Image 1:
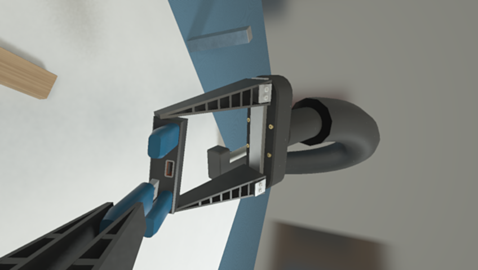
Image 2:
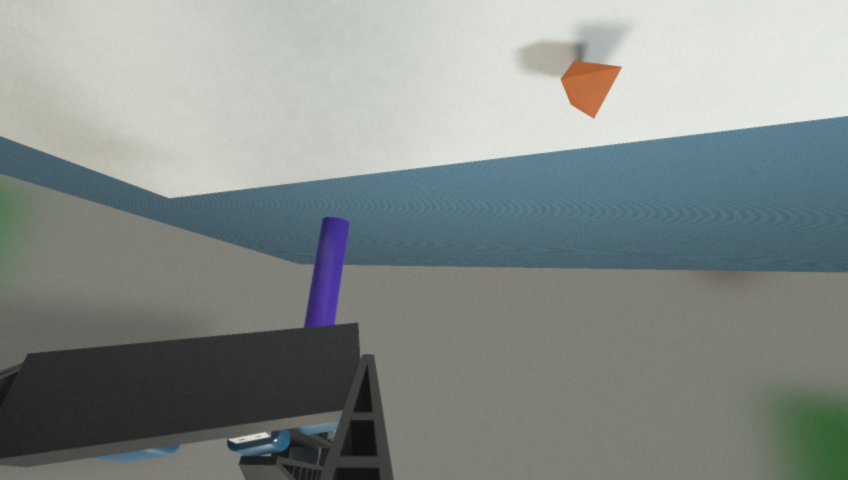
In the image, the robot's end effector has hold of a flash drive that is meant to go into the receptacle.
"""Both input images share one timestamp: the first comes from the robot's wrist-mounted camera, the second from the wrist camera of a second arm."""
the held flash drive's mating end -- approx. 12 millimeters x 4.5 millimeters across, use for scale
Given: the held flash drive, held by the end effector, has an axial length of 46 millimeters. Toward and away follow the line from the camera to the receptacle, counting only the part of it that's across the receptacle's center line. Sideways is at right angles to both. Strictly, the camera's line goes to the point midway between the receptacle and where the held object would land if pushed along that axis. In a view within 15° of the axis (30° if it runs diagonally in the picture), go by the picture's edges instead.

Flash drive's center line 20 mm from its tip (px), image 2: [258, 436]
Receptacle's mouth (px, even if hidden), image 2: [213, 414]

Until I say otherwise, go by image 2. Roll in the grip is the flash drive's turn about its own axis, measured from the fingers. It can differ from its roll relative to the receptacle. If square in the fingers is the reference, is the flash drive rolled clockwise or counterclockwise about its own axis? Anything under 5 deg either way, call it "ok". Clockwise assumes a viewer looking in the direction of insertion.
Clockwise
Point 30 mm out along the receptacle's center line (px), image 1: [153, 186]
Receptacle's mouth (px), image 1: [169, 168]

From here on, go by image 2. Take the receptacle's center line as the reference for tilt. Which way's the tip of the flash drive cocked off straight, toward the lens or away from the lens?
Toward
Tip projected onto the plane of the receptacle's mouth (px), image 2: [220, 413]

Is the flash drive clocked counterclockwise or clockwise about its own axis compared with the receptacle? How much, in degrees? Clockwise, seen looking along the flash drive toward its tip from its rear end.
3.0 deg clockwise

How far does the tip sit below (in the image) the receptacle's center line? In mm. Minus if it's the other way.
-0.9

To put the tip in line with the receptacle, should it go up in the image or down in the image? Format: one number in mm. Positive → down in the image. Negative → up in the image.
0.9

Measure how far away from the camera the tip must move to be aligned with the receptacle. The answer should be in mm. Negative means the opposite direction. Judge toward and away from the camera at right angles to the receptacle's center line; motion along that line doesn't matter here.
1.6

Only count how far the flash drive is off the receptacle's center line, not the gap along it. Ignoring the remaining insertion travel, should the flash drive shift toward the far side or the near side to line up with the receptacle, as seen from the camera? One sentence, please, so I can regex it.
It should shift toward the far side.
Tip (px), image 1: [154, 187]
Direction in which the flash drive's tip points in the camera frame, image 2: [0.17, -0.58, -0.79]
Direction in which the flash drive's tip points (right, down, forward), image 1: [0.02, -0.17, 0.99]
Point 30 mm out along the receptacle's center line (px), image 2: [242, 430]
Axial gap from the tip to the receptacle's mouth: 28.0 mm
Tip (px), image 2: [246, 428]
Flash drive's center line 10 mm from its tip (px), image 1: [147, 194]
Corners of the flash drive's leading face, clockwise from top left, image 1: [152, 178], [159, 179], [156, 196], [150, 195]
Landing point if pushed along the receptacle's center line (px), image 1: [169, 170]
